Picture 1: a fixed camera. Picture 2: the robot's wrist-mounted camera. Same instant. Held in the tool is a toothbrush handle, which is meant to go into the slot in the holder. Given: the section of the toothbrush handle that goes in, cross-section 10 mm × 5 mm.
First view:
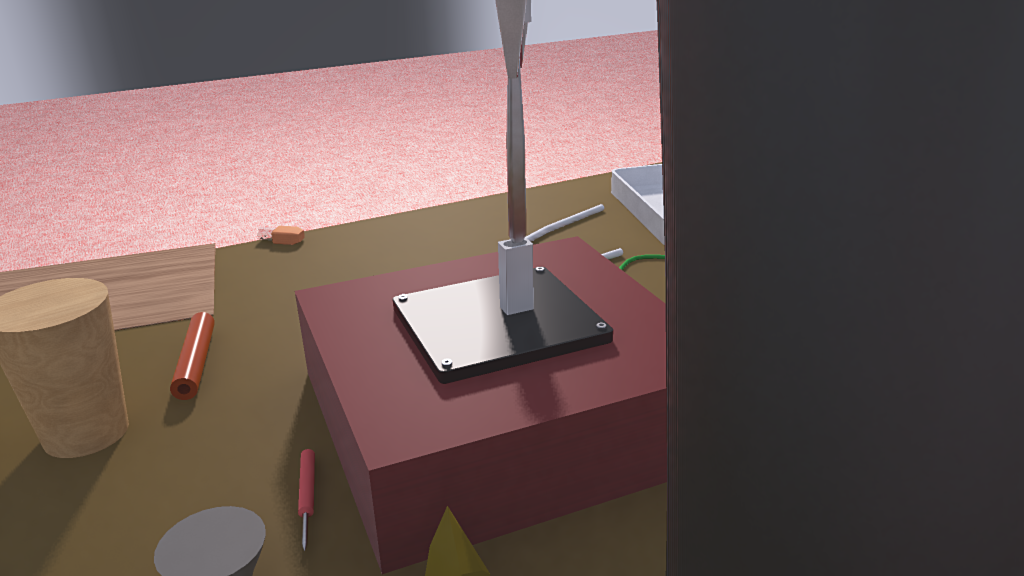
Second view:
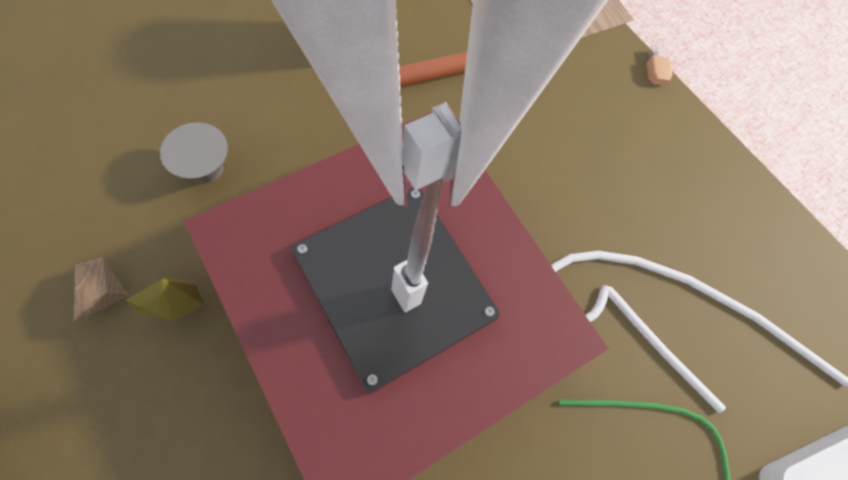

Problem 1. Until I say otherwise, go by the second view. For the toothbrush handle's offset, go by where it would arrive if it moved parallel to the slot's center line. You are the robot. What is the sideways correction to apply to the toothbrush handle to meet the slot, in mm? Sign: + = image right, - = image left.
-1 mm

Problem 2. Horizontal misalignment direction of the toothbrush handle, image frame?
right

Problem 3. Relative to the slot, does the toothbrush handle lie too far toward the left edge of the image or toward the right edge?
It lies too far toward the right edge.

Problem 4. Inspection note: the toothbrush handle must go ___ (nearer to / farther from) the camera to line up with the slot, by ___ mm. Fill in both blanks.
Farther from, 1 mm

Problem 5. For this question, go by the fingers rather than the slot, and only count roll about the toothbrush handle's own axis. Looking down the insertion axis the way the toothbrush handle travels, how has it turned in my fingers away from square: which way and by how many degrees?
Counterclockwise, 31 degrees

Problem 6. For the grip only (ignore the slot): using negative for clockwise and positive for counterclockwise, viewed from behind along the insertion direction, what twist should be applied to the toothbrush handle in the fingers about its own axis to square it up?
-31°
